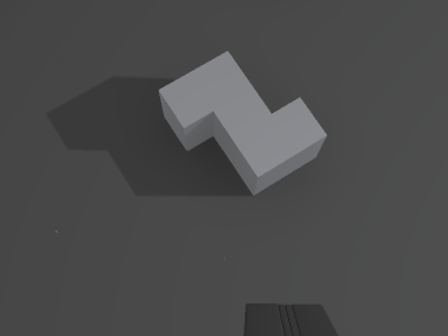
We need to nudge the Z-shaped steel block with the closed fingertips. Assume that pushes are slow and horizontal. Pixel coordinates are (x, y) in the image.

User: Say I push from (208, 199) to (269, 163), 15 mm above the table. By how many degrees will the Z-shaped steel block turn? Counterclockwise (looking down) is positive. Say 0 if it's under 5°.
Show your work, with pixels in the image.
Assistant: In the image, it goes mostly right.
The center of mass is at (241, 125).
The push's line passes below the center of mass.
Pushing right, below the center of mass, turns it counterclockwise.
Answer: 32
